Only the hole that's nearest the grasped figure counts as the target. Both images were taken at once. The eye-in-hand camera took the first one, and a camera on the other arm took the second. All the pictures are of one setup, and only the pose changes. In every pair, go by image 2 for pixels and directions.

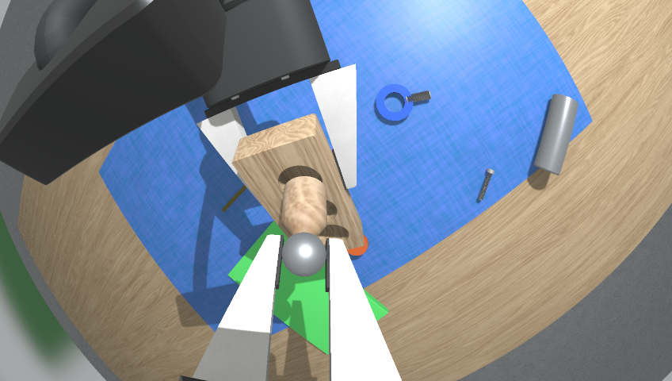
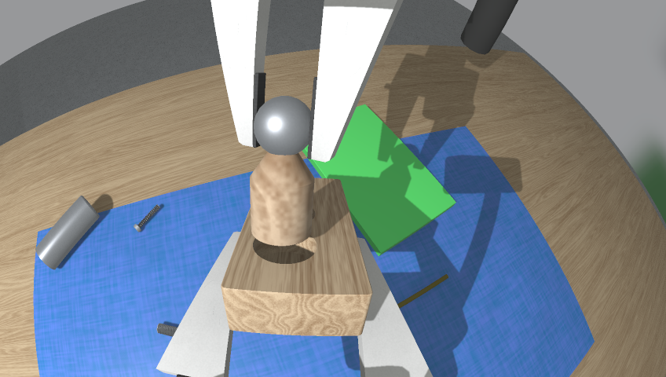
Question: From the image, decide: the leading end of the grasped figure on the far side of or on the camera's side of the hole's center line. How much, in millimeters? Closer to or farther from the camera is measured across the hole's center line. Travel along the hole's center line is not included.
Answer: far side, 3 mm
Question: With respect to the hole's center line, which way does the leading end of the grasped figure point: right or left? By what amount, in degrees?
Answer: 0°
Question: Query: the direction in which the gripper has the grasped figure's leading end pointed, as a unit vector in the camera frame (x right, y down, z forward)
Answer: [-0.08, 0.94, 0.34]

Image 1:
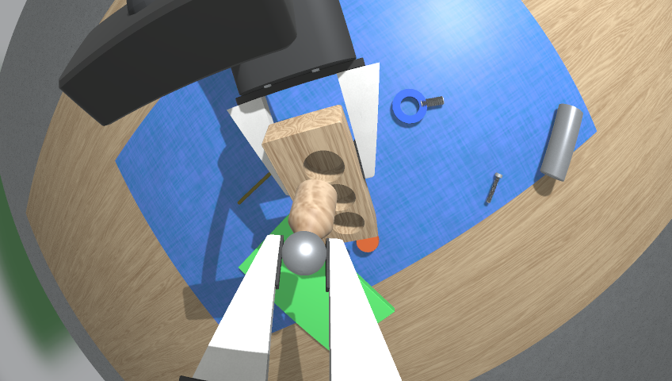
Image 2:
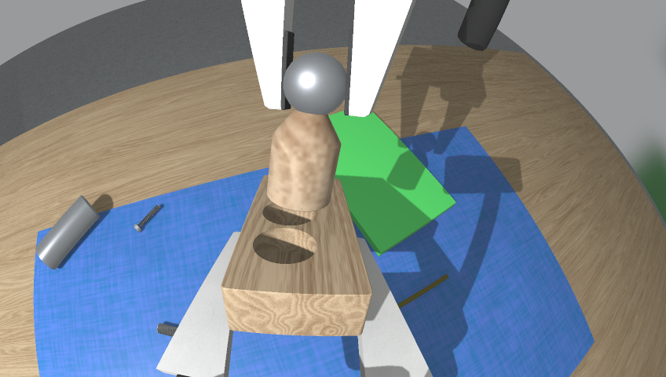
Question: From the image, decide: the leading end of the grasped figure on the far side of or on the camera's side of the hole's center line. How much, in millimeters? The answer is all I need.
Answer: far side, 3 mm
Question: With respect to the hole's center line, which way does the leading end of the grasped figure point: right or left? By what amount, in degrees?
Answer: left, 5°
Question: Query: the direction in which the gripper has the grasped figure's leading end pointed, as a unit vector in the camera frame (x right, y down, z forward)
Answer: [-0.17, 0.89, 0.41]

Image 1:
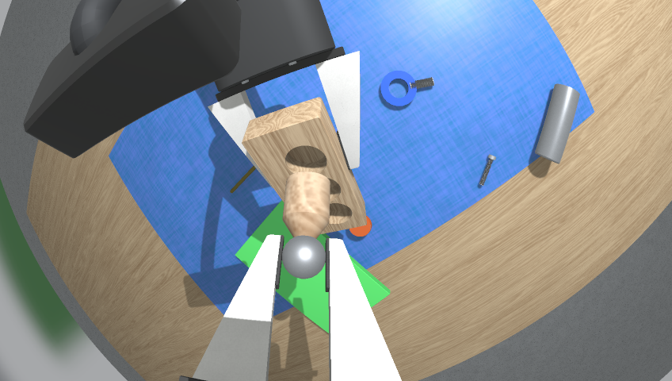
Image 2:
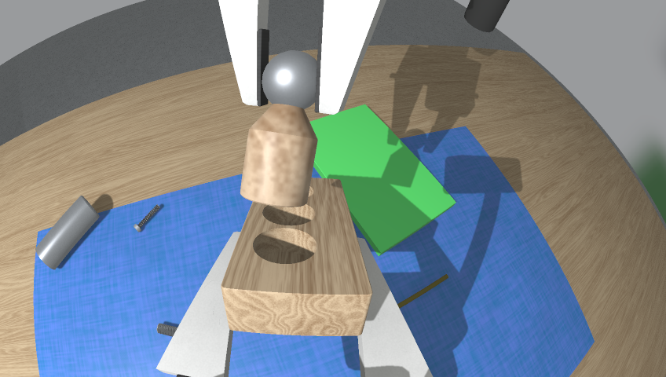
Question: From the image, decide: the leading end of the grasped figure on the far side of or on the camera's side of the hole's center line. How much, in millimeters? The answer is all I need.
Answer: camera's side, 3 mm
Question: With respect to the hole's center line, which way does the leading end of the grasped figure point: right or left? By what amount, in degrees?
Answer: left, 7°
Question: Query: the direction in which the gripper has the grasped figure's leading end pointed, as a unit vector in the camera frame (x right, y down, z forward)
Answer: [-0.17, 0.97, 0.15]

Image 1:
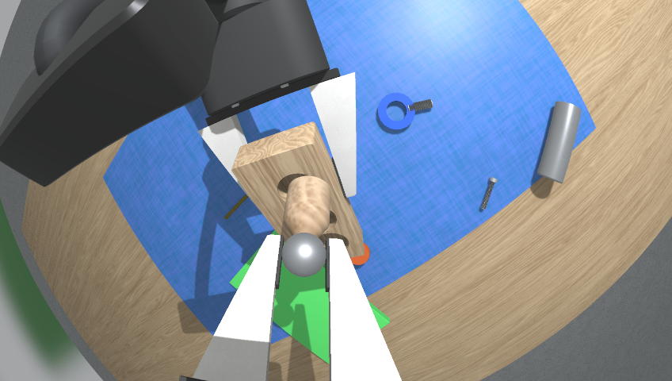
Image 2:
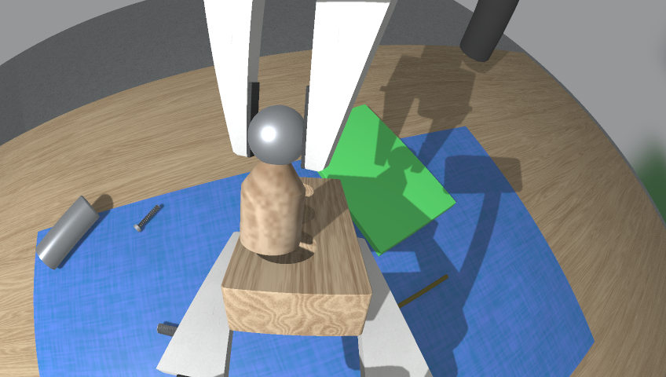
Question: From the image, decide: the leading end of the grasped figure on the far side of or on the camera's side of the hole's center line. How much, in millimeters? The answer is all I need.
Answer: far side, 1 mm
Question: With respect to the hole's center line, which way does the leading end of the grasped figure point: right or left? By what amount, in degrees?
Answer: left, 3°
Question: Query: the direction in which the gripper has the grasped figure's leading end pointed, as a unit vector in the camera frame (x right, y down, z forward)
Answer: [-0.13, 0.94, 0.31]

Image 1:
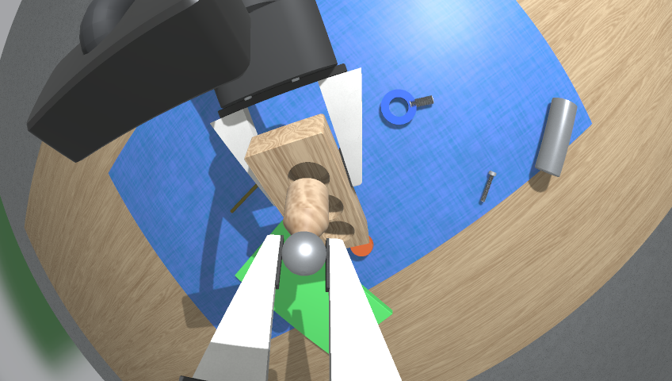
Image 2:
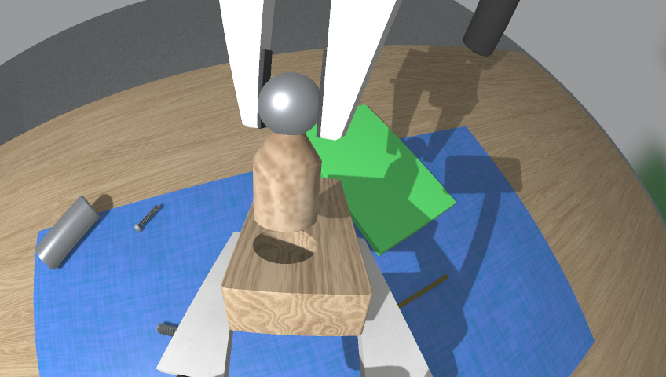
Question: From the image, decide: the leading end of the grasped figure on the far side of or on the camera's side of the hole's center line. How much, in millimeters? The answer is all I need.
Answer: 0 mm
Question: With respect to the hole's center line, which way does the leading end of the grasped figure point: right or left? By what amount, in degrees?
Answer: 0°
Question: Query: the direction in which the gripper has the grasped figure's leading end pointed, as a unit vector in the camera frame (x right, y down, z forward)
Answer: [-0.09, 0.92, 0.38]
